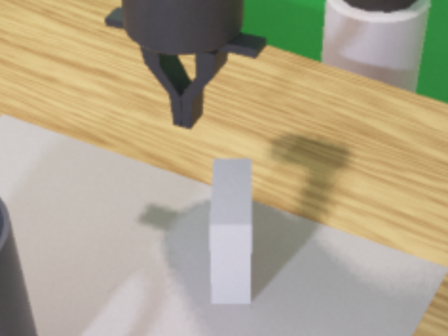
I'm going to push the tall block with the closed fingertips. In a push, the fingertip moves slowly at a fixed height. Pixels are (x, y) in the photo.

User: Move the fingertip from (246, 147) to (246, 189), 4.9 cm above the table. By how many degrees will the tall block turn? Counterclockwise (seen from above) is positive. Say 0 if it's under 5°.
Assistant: -15
